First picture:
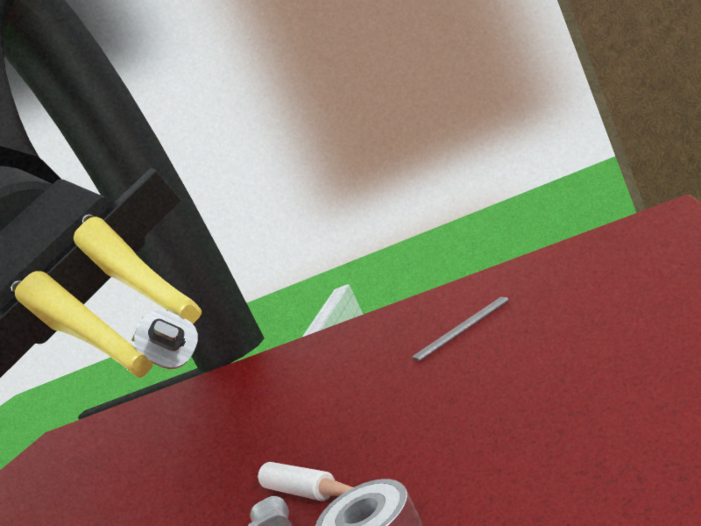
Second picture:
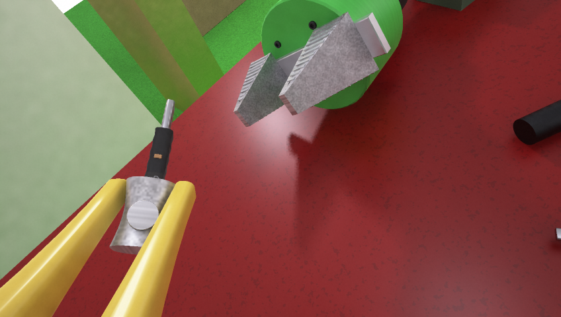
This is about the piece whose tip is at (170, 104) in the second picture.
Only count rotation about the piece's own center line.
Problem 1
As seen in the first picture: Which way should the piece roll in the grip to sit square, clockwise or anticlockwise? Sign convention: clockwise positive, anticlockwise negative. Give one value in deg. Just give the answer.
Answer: 17
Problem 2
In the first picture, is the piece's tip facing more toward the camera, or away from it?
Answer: Toward
